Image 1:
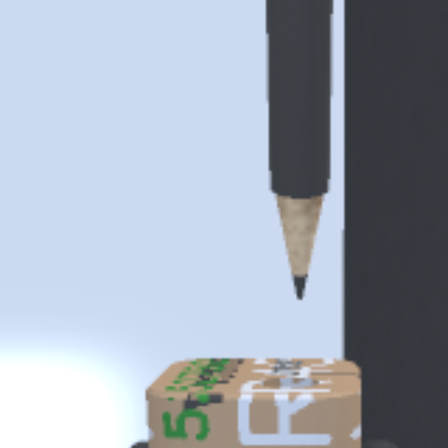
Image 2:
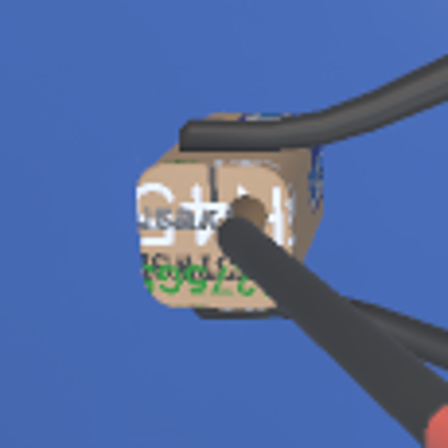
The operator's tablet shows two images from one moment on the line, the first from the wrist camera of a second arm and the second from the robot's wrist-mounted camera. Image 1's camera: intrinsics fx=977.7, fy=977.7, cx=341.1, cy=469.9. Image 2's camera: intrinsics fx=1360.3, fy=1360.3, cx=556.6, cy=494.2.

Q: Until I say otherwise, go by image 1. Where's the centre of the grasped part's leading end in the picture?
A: (299, 298)
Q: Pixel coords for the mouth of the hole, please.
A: (289, 382)
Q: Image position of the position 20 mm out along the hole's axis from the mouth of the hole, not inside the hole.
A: (287, 230)
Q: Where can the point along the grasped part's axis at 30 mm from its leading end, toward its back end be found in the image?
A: (299, 67)
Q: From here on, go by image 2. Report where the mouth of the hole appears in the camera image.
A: (247, 216)
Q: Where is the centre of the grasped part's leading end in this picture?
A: (218, 221)
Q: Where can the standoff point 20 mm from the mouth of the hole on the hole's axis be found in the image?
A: (231, 239)
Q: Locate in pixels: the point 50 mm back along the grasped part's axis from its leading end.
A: (286, 281)
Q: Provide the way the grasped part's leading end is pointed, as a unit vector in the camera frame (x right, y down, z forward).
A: [-0.42, -0.36, 0.83]
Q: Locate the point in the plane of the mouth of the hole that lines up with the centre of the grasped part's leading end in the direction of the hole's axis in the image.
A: (227, 208)
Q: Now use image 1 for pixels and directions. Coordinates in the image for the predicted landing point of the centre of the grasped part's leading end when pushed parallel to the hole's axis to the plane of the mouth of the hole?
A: (300, 377)
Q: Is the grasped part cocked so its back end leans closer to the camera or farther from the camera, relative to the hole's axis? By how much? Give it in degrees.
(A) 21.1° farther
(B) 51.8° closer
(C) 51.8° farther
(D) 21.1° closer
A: D
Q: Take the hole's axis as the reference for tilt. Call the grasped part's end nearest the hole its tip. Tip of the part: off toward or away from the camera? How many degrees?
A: Away, 21.1°
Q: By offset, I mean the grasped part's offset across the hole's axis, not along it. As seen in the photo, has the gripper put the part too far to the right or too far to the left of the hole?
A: It has put it too far to the right.
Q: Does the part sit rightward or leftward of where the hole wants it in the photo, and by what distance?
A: Rightward, 1.6 mm
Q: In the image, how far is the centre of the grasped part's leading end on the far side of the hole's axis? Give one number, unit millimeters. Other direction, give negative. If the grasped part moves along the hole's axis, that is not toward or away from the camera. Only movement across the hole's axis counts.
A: 3.6
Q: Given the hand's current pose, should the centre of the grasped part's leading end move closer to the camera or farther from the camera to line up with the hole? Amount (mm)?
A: closer, 3.6 mm
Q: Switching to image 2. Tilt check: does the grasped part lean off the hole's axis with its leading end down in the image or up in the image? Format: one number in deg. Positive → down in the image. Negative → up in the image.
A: 0.7
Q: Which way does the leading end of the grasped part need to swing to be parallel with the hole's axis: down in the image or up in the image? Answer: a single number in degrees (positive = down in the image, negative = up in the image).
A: -0.7
